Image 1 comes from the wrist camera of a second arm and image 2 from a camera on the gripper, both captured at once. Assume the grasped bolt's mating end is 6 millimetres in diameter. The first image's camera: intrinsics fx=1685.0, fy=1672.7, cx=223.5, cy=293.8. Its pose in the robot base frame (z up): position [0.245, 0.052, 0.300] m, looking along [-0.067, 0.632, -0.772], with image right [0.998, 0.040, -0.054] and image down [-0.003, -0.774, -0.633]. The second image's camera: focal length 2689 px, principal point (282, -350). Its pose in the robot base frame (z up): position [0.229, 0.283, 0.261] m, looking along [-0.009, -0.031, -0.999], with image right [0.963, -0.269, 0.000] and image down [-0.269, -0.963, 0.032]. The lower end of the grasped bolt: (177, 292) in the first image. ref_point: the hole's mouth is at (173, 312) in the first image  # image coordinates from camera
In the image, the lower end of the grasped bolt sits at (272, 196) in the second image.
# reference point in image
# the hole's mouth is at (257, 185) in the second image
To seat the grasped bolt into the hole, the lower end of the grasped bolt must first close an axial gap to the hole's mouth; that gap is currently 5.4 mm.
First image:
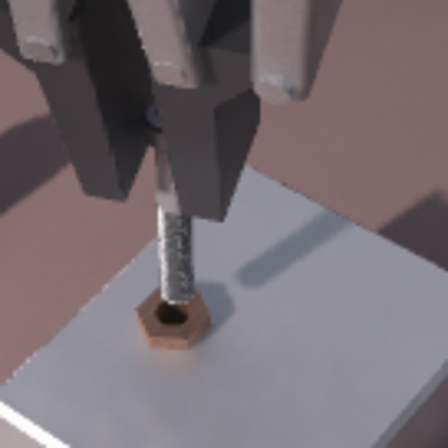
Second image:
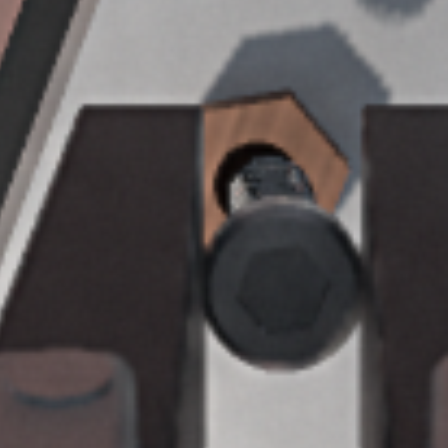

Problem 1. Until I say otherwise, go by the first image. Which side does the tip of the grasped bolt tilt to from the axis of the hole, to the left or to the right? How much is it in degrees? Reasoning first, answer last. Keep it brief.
Tip at (177, 292)
20 mm back along its center line: (174, 209)
If it were straight, that would be at (168, 217)
The difference has a component of 7.3 px to the right
At about 5.96 px/mm, that's 7.3 / 5.96 = 1.2 mm
Its rear end leans asin(1.2 / 20) = 3° that way, so its tip points to the left
Answer: 3° left
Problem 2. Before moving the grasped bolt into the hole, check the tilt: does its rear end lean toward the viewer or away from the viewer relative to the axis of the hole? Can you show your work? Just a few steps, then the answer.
If it were straight, the grasped bolt would be seen about 40° from end-on
It's seen about 45° from end-on
Its rear end leans 45 - 40 = 5° away from the viewer, so its tip points toward the viewer
Answer: Away
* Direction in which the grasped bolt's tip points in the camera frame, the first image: [0.00, 0.71, 0.71]
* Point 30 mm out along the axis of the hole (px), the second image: (252, 296)
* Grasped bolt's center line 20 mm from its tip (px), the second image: (276, 237)
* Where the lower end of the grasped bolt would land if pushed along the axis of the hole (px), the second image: (272, 179)
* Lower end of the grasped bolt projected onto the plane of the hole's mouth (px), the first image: (179, 311)
